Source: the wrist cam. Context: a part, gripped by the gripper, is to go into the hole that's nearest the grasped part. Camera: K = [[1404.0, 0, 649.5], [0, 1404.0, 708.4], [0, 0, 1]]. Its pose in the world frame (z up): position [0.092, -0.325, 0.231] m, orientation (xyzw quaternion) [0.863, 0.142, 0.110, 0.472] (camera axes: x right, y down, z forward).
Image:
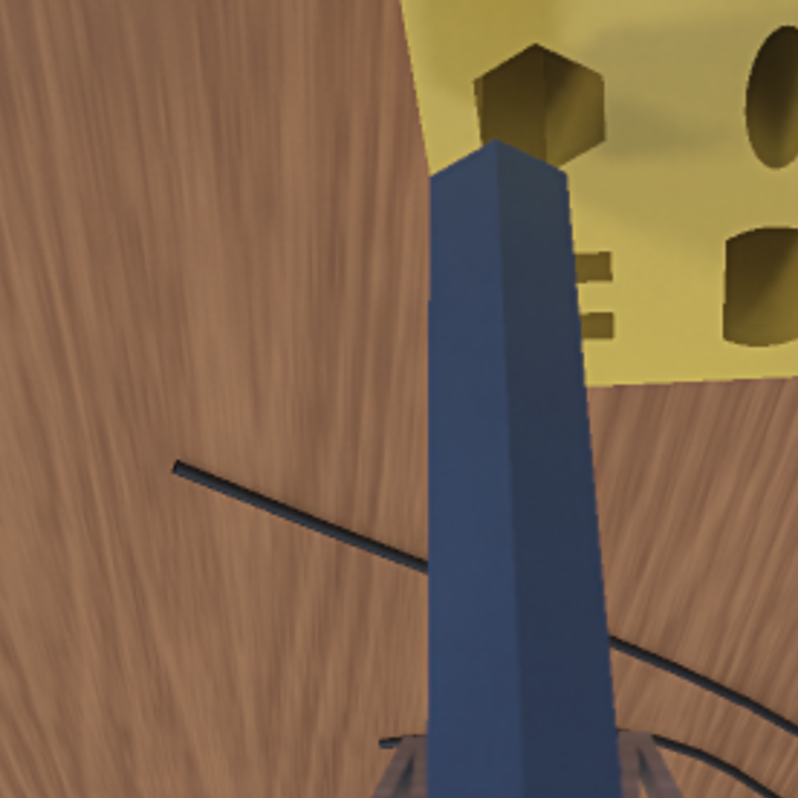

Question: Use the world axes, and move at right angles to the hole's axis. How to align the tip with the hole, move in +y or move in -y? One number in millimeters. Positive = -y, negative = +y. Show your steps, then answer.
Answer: Move right ≈ 5.5 mm, along [0.96, 0.28, 0.00]
Move away from the camera ≈ 1.2 mm, along [0.28, -0.96, 0.00]
y: 5.5 × 0.28 + 1.2 × -0.96 = 0.4 mm
Answer: -0.4

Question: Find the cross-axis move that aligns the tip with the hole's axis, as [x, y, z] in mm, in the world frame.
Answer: [5.6, 0.4, 0.0]

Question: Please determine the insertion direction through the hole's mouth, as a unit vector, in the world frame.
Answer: [0.00, 0.00, -1.00]

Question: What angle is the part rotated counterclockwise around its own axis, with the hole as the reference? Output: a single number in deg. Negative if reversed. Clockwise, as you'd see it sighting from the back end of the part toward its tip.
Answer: -2

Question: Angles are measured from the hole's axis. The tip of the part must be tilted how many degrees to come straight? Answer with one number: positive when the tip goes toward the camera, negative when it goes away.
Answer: +3°

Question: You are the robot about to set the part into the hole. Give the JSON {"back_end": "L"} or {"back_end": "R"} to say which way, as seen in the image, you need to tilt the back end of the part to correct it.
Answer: {"back_end": "L"}

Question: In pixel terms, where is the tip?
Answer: [500, 209]

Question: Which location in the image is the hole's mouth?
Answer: [541, 111]

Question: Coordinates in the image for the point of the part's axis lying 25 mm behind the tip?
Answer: [506, 339]

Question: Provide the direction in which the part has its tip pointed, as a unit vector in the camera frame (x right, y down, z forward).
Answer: [-0.09, -0.82, 0.57]

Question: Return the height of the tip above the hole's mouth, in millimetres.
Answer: 22.1

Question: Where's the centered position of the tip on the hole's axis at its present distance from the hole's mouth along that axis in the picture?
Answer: [543, 217]

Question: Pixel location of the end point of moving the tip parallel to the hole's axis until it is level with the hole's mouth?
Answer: [500, 102]
